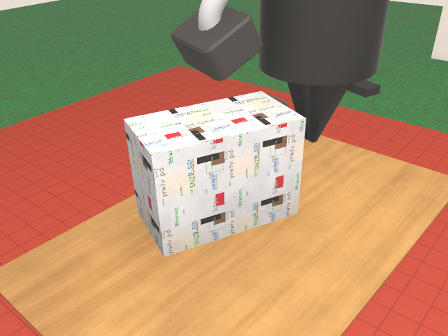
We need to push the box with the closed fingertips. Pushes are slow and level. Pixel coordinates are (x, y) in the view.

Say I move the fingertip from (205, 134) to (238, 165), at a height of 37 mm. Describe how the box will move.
It slides, and turns clockwise by about 35° (seen from above).
